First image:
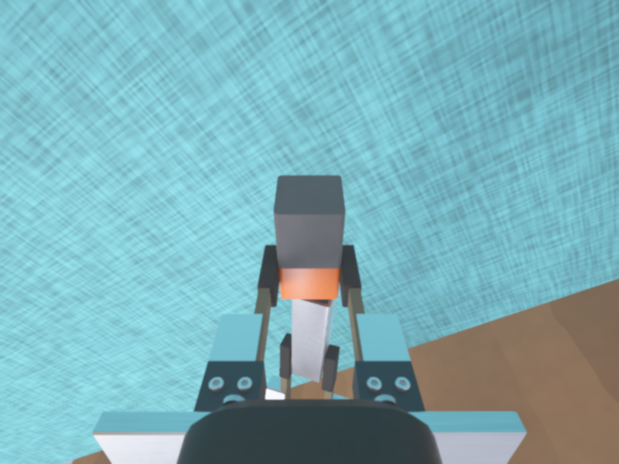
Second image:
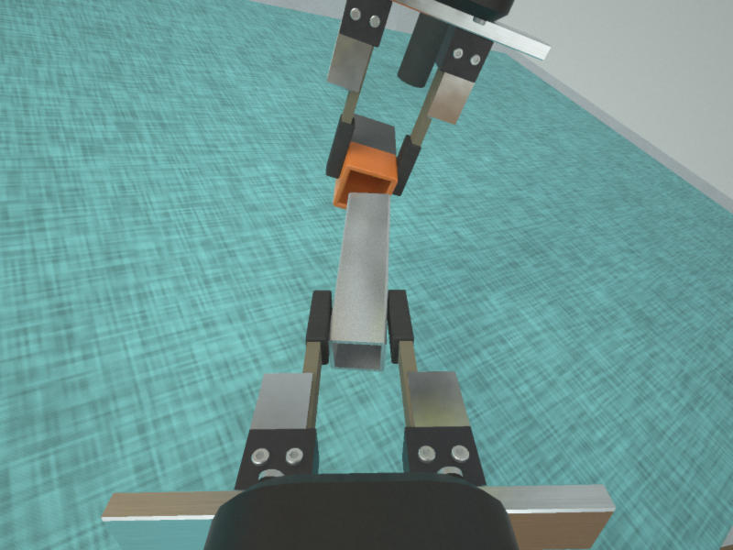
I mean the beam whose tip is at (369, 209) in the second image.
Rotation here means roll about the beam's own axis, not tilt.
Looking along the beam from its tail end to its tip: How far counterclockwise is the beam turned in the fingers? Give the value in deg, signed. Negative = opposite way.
0.0
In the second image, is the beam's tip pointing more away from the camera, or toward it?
away
